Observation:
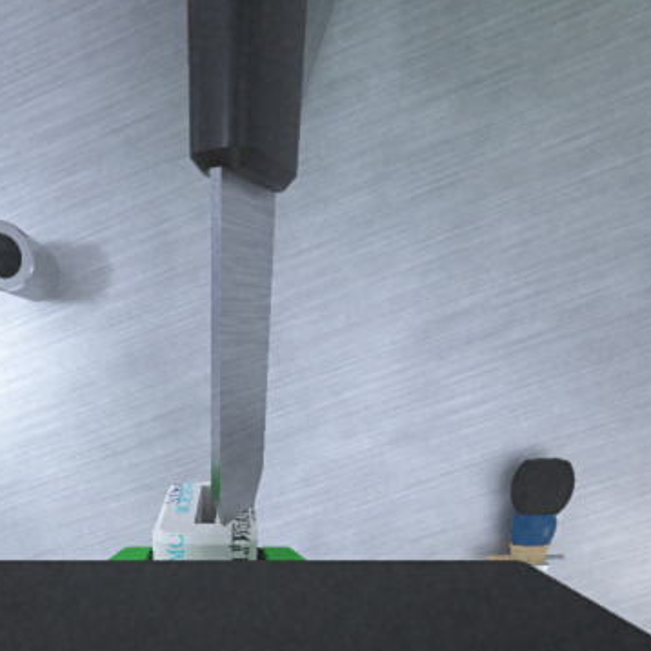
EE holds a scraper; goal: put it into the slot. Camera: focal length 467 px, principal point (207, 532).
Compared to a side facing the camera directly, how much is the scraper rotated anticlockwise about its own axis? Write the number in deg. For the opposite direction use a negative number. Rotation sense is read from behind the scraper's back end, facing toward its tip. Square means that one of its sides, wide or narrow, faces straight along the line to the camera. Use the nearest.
-26
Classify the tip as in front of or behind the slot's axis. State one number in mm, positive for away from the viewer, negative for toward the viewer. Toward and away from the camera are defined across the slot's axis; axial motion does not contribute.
-6.9
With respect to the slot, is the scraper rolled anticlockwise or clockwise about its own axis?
clockwise
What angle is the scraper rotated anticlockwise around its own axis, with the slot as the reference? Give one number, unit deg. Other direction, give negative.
-27
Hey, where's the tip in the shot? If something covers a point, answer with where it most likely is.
(238, 513)
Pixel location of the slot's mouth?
(207, 502)
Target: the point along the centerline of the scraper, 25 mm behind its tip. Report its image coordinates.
(241, 400)
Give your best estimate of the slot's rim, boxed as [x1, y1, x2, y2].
[194, 485, 218, 523]
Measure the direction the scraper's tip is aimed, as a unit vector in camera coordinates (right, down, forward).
[0.01, 0.90, 0.43]
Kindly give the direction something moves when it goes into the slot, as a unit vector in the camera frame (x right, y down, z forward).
[0.01, 0.90, 0.43]
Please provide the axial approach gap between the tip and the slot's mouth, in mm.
0.2
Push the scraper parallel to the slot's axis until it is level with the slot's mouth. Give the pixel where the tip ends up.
(238, 514)
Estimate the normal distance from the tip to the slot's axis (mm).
10.0
